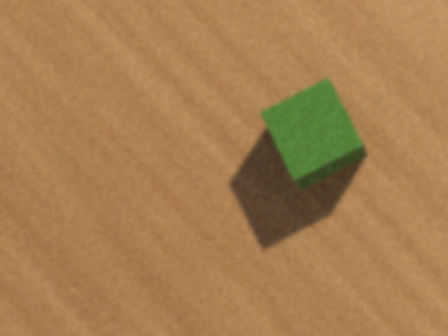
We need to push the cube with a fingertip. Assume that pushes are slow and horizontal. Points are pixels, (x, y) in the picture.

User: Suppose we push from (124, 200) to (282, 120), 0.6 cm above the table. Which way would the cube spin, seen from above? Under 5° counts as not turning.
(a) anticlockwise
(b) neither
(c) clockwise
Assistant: c
